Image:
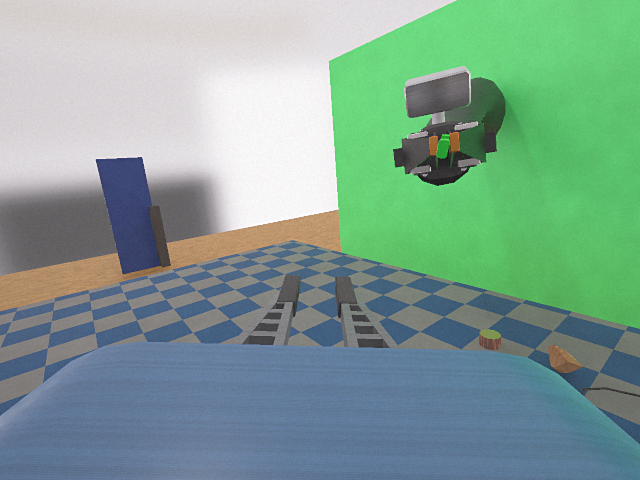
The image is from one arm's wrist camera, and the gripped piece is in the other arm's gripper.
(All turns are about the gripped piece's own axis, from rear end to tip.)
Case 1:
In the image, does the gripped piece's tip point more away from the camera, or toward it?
Toward
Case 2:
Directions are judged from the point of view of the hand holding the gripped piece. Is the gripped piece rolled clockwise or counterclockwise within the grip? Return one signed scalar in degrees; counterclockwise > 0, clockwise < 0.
16
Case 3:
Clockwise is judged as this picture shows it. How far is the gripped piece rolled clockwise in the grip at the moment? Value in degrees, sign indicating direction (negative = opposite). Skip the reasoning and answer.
16
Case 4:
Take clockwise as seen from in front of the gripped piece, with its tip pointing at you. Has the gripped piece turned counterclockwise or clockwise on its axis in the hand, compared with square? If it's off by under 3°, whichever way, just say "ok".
Clockwise
